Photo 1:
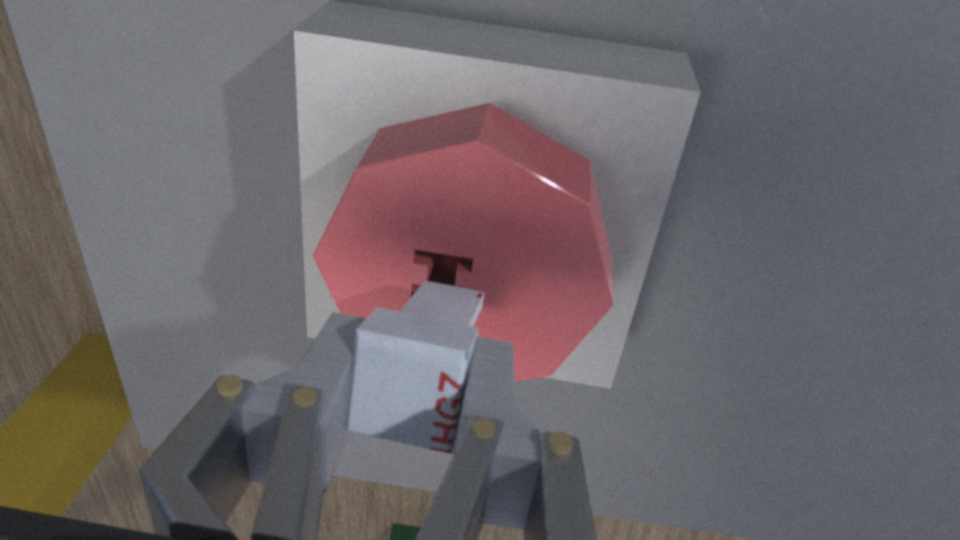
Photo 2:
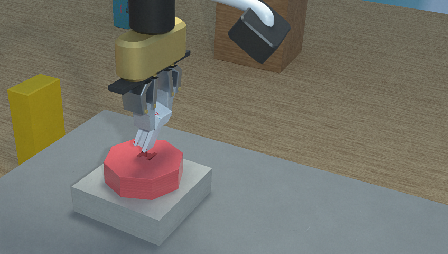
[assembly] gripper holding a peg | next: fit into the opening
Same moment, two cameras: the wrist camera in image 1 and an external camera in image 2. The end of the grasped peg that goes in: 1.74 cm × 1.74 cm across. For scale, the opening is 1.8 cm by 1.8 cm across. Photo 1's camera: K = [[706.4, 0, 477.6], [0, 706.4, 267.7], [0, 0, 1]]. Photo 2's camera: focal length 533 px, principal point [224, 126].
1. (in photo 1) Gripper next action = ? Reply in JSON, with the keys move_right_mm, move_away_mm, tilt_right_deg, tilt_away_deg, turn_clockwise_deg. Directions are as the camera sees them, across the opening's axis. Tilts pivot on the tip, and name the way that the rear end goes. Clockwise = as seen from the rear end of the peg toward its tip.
{"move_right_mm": -5.6, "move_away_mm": -1.1, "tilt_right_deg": 6, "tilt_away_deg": 19, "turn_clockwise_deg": 0}
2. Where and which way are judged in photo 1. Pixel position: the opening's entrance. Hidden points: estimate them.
[441, 278]
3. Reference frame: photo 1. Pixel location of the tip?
[451, 313]
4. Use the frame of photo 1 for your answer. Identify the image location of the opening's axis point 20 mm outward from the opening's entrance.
[429, 319]
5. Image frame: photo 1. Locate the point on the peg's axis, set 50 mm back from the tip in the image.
[409, 383]
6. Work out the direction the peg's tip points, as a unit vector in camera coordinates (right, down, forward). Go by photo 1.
[0.15, -0.25, 0.96]
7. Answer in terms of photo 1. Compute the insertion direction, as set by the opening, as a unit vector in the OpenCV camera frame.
[0.13, -0.56, 0.82]
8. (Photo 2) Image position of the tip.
[142, 146]
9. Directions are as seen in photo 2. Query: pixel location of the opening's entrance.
[147, 154]
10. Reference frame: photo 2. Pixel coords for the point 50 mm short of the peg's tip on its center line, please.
[156, 112]
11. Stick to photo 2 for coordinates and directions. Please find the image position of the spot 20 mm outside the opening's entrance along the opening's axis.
[146, 140]
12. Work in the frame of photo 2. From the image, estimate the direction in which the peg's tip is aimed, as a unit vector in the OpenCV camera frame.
[-0.38, 0.76, 0.53]
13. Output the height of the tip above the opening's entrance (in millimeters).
13.7 mm
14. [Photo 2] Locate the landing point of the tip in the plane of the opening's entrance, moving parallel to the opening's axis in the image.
[143, 156]
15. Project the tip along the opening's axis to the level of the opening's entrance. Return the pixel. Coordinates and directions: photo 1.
[458, 286]
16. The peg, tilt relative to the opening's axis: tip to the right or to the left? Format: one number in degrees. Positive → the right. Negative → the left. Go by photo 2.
-18
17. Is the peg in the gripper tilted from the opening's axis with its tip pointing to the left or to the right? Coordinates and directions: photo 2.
Left
